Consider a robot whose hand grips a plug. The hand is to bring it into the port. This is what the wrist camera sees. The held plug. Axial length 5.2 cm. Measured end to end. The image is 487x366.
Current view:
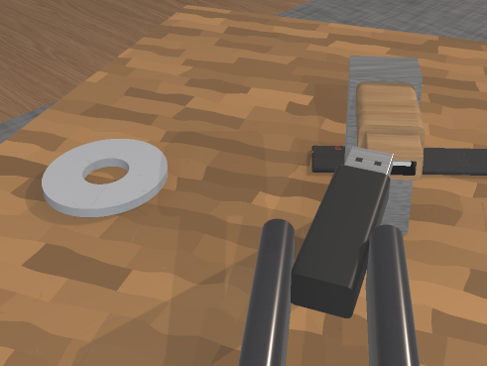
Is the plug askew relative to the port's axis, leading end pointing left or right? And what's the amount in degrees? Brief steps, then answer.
Leading end at [372, 156]
50 mm back along its center line: [322, 288]
If it were straight, that would be at [384, 287]
The difference has a component of 61.5 px left
At about 4.62 px/mm, that's 61.5 / 4.62 = 13.3 mm
Its rear end leans asin(13.3 / 50) = 15° that way, so its leading end points right
Final answer: 15° right
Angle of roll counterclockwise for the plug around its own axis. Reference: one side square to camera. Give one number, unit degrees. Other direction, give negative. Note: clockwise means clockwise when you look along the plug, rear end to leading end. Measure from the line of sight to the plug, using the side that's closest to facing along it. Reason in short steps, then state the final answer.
Across its leading end, its midline runs from [351, 152] to [393, 160]
Square to the camera, that would run from [352, 148] to [392, 164]
So it's rolled about 13° counterclockwise
Final answer: 13
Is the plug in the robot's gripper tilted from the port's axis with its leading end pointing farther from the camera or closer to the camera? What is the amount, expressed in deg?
1° closer
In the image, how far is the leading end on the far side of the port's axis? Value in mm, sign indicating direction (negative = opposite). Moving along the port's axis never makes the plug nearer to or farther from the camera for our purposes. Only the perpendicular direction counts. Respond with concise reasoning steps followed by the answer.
Leading end at [372, 156], port at [394, 167]
Gap along the axis ≈ 4.2 mm
Pushed straight in, it lands at [371, 148]
Its miss has a component of 21.6 px closer to the camera
Scale that way ≈ 2.91 px/mm
Offset = 21.6 / 2.91 = 7.4 mm
Final answer: -7.4
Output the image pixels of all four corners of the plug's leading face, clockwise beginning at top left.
[352, 145], [393, 153], [392, 166], [351, 158]
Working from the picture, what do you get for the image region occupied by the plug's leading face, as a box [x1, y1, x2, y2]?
[351, 145, 393, 166]
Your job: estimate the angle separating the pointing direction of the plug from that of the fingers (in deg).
15
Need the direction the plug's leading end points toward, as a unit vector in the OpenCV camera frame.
[0.29, -0.40, 0.87]
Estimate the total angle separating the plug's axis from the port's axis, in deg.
15
